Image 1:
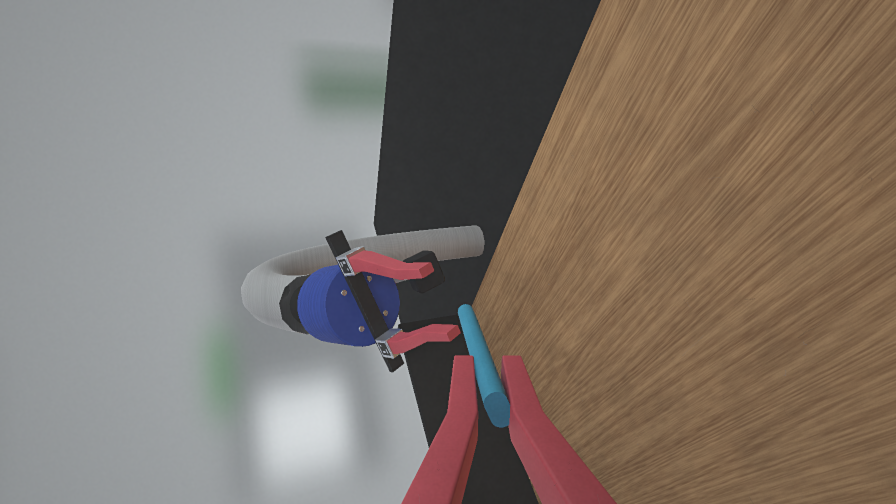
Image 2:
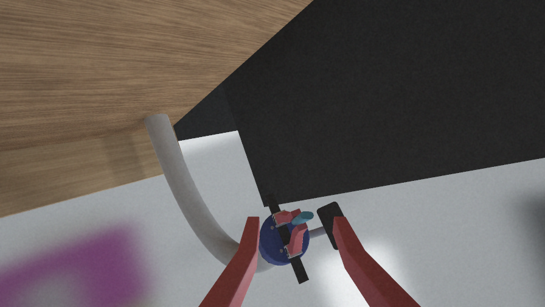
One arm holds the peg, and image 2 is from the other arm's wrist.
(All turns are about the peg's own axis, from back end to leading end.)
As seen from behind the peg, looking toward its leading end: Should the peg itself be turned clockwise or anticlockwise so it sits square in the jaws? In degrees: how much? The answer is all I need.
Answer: 23 deg clockwise
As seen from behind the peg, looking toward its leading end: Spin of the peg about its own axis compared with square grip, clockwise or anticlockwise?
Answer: Anticlockwise
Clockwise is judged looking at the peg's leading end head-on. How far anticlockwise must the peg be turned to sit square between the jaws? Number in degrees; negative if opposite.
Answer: 23
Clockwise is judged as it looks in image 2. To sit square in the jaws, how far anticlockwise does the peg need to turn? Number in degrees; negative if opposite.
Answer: 23
